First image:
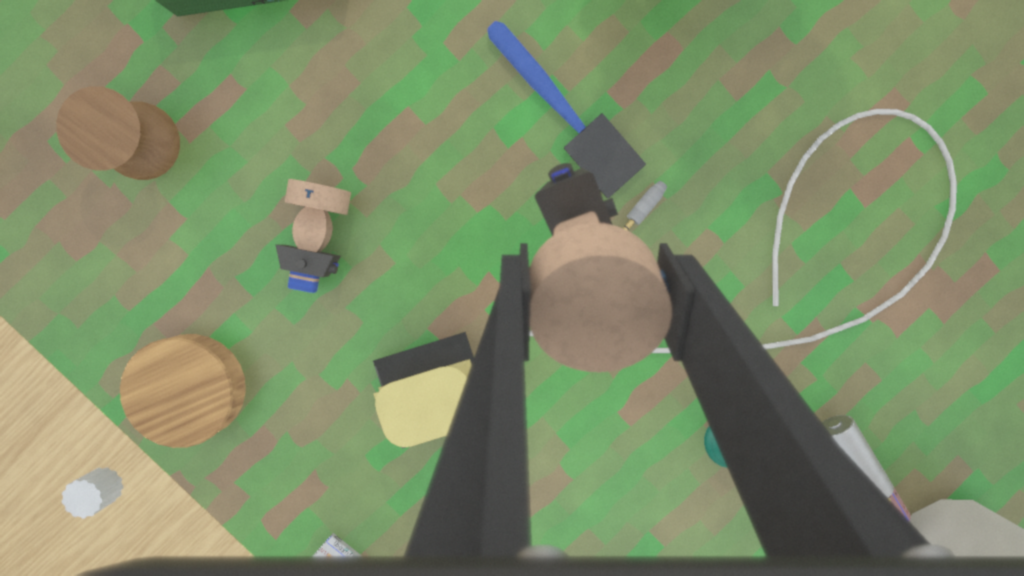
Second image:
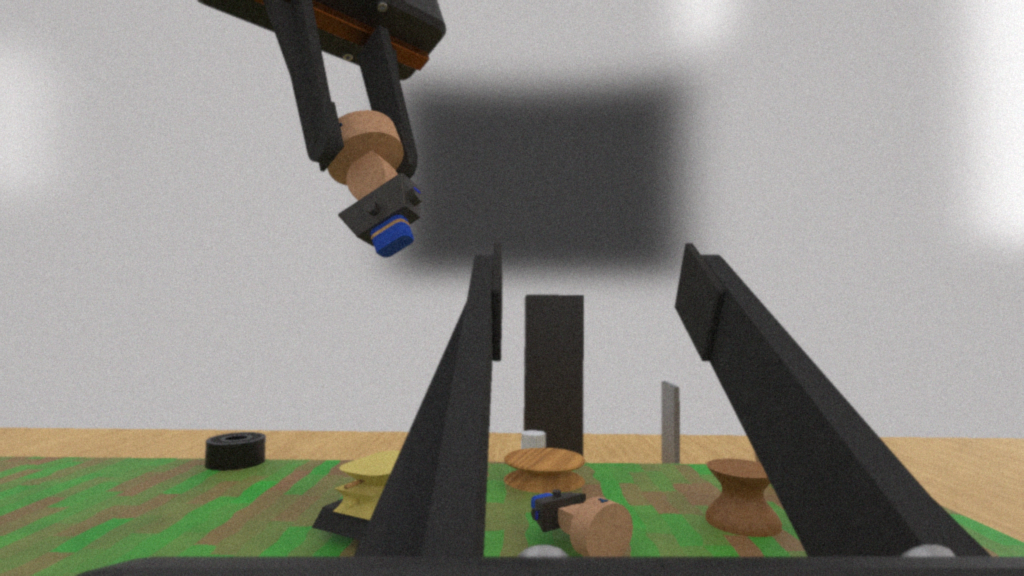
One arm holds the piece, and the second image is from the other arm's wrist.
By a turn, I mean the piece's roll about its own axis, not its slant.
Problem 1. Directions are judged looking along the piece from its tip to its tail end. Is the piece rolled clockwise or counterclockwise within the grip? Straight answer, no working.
Clockwise
